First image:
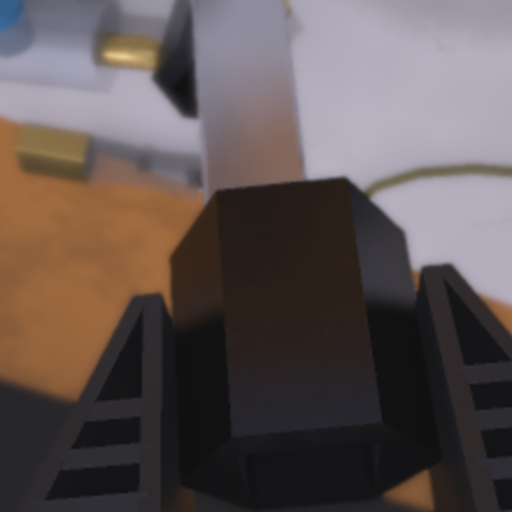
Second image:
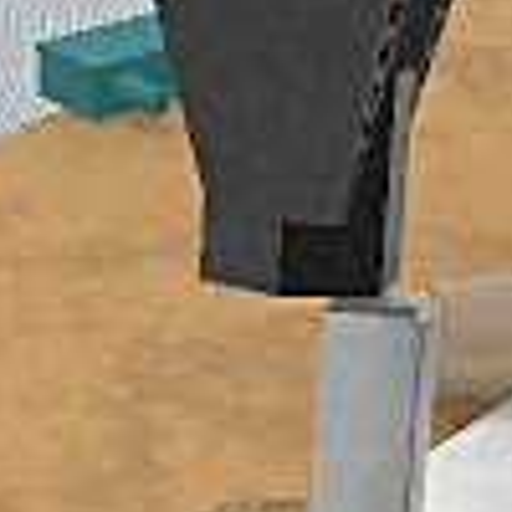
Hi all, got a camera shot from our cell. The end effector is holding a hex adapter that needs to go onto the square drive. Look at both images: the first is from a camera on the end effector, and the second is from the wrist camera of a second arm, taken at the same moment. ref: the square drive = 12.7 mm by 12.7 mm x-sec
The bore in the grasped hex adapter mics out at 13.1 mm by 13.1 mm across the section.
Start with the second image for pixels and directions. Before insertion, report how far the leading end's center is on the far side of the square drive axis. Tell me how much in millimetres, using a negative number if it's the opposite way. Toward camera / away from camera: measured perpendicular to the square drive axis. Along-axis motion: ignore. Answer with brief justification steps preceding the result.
The second image: leading end at (300,280), square drive at (382,294)
The first image: leading end at (286,241), square drive at (265,292)
Let g be the gap along the axis, d the offset away from the second image's camera, and s the offset to the right in the second image
s ≈ -10.1 mm
In the second image it looks 1.0 mm out along the axis: 0.98 g + 0.18 d = 1.0
In the first image it looks 2.8 mm across the axis (right is positive): 0.98 d + 0.21 s = 2.8
Solving: g = 0.1 mm, d = 5.0 mm
Answer: 5.0
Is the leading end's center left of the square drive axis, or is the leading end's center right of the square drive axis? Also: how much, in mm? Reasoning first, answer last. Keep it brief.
Leading end at (300,280), square drive at (382,294)
Gap along the axis ≈ 0.1 mm
Pushed straight on, it lands at (300,281)
Its miss has a component of 82.9 px left
Scale that way ≈ 8.17 px/mm
Offset = 82.9 / 8.17 = 10.1 mm
Answer: left, 10.1 mm
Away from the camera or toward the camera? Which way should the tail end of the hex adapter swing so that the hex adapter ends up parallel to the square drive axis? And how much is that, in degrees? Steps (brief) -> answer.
If it were straight, the hex adapter would be seen about 80° from end-on
It's seen about 80° from end-on
Its tail end leans 80 - 80 = 0°
Answer: 0°
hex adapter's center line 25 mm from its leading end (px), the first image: (309,458)
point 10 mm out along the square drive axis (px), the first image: (272,368)
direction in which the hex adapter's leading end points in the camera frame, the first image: [-0.07, -0.88, 0.47]
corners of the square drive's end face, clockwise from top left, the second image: (331,297), (348,283), (432,292), (418,306)
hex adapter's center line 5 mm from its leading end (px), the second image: (303,240)
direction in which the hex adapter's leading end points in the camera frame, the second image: [-0.06, 0.95, 0.31]
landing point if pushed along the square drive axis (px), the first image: (286,240)
